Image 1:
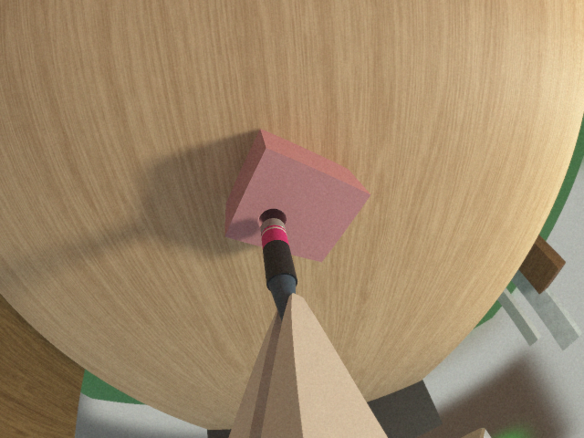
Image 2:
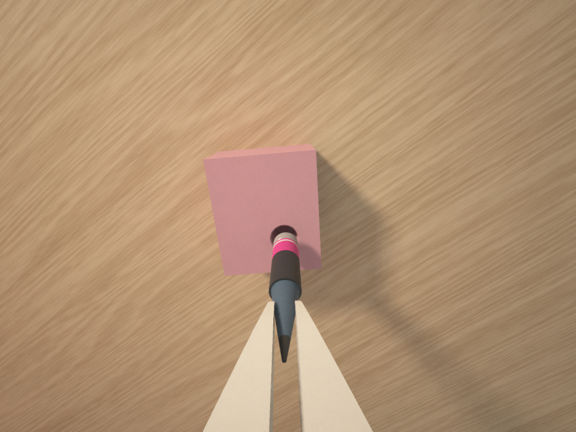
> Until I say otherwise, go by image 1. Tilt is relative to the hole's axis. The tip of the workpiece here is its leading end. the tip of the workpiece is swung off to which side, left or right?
right

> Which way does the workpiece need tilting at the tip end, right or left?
Left

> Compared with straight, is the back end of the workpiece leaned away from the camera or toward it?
Toward the camera

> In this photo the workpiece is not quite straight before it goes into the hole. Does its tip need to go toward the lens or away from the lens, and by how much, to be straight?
Toward the lens, 2°
